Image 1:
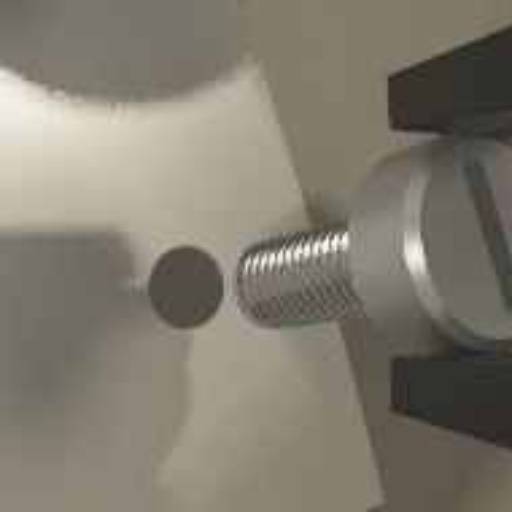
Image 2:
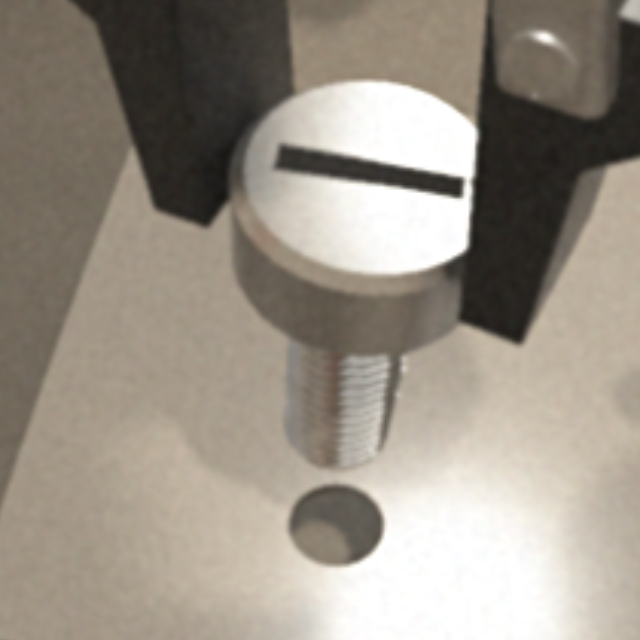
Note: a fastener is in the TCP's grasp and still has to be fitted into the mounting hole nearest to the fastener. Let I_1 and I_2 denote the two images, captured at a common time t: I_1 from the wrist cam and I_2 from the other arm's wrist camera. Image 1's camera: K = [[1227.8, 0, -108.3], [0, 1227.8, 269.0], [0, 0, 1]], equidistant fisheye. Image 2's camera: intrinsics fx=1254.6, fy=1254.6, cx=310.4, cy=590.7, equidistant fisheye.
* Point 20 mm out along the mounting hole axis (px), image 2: [340, 434]
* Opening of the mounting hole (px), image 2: [336, 524]
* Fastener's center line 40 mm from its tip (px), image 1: [473, 242]
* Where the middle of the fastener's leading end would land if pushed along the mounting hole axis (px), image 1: [194, 287]
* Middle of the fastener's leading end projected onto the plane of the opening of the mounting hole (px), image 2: [332, 532]
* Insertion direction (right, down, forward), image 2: [0.00, 0.46, 0.89]
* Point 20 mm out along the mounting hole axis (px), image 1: [248, 285]
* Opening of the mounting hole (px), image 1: [186, 287]

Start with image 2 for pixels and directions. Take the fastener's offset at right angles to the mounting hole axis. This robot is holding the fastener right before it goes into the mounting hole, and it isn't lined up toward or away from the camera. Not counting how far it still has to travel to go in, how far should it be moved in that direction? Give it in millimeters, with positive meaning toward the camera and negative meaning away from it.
-1.2 mm

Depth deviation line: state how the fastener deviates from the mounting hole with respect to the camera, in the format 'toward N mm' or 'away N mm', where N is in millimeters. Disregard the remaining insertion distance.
toward 1.2 mm
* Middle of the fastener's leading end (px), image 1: [269, 285]

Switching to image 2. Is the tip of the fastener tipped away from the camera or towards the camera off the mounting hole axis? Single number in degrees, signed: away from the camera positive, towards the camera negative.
7
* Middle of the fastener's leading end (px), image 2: [336, 425]
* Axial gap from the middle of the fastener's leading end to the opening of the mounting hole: 23.5 mm

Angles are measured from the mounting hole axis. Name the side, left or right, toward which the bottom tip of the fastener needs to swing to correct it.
right

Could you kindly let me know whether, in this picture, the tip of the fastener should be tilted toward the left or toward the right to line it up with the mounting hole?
The tip should be tilted toward the right.
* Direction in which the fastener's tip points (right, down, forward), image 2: [-0.05, 0.36, 0.93]
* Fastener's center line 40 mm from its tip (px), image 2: [367, 197]

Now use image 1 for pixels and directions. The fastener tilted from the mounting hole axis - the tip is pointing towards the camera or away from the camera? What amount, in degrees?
Towards, 5 deg
